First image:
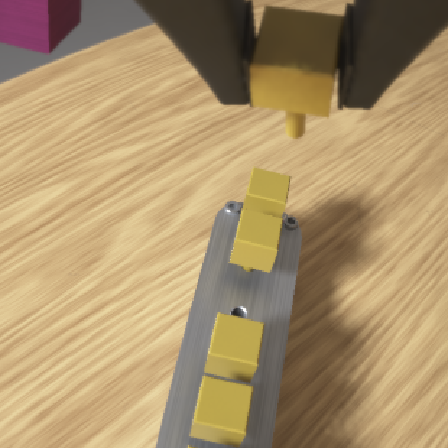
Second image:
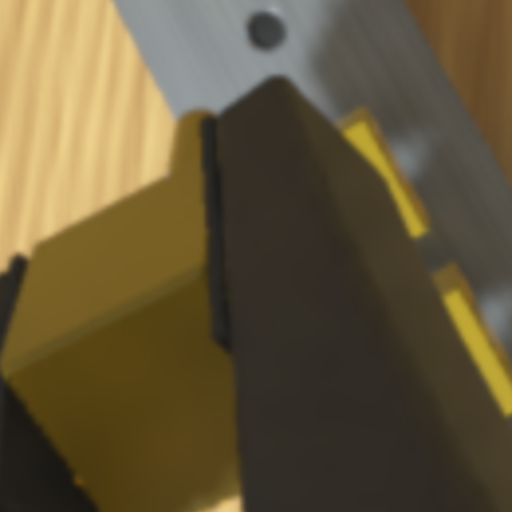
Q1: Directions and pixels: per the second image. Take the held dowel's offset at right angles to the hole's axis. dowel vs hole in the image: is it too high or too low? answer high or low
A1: low
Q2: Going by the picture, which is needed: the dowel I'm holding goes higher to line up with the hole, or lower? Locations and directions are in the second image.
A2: higher
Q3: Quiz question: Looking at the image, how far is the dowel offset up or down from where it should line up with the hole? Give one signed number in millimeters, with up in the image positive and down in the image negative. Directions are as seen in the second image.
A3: -3.6 mm
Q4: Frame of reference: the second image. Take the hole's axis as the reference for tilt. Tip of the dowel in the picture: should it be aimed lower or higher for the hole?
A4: lower
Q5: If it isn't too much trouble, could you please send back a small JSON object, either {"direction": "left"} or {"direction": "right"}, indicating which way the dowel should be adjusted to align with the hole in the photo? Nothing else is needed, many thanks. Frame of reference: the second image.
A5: {"direction": "left"}
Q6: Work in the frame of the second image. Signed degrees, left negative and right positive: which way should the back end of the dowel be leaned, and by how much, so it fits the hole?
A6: -2°
